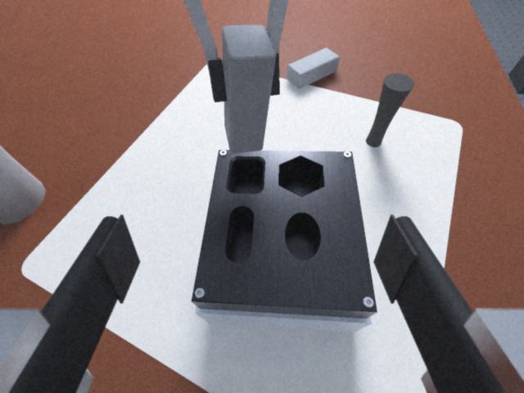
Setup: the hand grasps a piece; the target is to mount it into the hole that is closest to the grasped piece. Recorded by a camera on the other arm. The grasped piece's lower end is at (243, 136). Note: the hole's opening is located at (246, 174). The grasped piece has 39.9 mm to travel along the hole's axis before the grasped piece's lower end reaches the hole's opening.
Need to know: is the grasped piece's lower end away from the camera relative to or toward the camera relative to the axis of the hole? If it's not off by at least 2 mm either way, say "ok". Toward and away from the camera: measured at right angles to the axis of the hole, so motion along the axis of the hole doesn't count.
away

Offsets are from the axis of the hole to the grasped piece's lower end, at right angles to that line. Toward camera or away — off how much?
6.6 mm away from the camera.

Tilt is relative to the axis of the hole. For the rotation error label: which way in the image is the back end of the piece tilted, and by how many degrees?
Right, 8°

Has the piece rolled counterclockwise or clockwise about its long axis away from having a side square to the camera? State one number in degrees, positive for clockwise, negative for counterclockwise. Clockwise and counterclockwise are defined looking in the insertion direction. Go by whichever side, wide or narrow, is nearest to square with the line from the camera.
-13

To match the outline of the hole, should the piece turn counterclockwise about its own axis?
no
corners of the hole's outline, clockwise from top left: (232, 157), (263, 158), (261, 192), (227, 191)
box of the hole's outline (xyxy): [227, 157, 263, 192]
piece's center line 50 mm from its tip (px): (246, 80)
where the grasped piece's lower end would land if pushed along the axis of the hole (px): (247, 168)
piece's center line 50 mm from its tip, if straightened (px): (235, 80)
